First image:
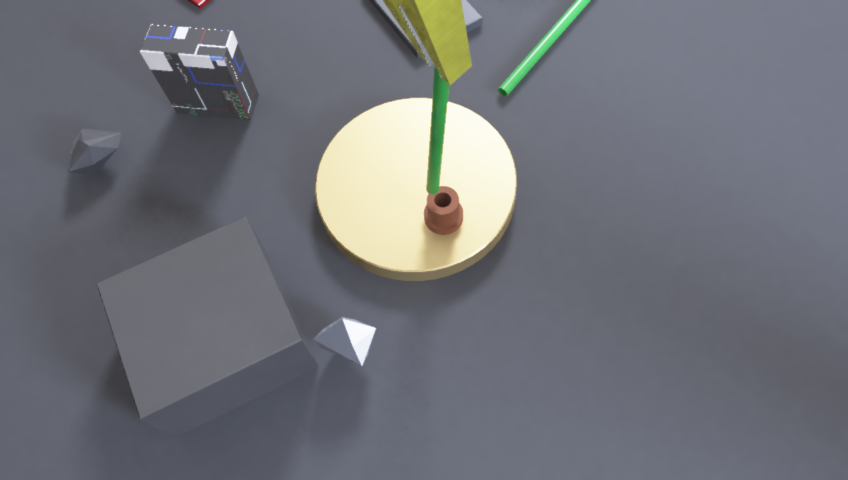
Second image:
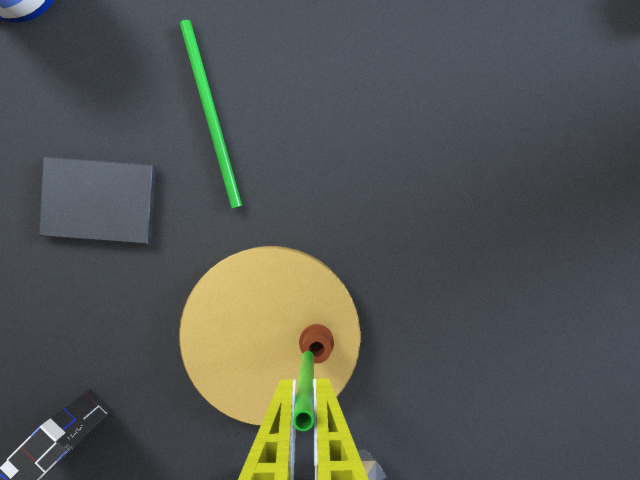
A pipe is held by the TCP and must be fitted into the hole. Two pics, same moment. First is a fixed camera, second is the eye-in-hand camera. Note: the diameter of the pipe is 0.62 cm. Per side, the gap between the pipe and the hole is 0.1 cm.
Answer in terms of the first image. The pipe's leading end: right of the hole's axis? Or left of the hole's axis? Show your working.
Tip at (432, 189), hole at (442, 199)
Gap along the axis ≈ 6.5 mm
Pushed straight in, it lands at (433, 196)
Its miss has a component of 9.3 px left
Scale that way ≈ 2.12 px/mm
Offset = 9.3 / 2.12 = 4.4 mm
Answer: Left
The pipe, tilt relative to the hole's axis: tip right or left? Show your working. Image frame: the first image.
Tip at (432, 189)
50 mm back along its center line: (438, 119)
If it were straight, that would be at (427, 126)
The difference has a component of 11.2 px right
At about 2.48 px/mm, that's 11.2 / 2.48 = 4.5 mm
Its tail end leans asin(4.5 / 50) = 5° that way, so its tip points left
Answer: Left
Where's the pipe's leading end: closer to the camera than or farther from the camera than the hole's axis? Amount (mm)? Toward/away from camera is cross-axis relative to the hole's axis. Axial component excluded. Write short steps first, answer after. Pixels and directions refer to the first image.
The first image: tip at (432, 189), hole at (442, 199)
The second image: tip at (308, 357), hole at (316, 349)
Let g be the gap along the axis, d the offset away from the first image's camera, and s the offset to the right in the first image
s ≈ -4.4 mm
In the first image it looks 5.3 mm out along the axis: 0.49 g + 0.87 d + 0.01 s = 5.3
In the second image it looks 3.8 mm out along the axis: 0.26 g - 0.56 d - 0.79 s = 3.8
Solving: g = 6.5 mm, d = 2.5 mm
Answer: 2.5 mm farther
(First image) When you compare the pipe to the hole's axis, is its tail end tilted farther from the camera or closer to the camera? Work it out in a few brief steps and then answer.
If it were straight, the pipe would be seen about 30° from end-on
It's seen about 34° from end-on
Its tail end leans 34 - 30 = 4° farther from the camera, so its tip points closer to the camera
Answer: Farther
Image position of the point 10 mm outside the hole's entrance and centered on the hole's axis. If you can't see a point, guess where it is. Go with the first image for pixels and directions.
(442, 189)
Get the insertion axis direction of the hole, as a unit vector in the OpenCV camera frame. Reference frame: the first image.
[0.05, 0.44, 0.90]
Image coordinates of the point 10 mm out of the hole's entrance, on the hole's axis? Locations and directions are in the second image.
(316, 354)
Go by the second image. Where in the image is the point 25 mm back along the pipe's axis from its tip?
(307, 366)
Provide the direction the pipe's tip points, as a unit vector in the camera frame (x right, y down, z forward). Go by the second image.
[-0.01, 0.07, 1.00]
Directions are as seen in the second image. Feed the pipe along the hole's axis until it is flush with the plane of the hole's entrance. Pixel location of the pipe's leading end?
(308, 353)
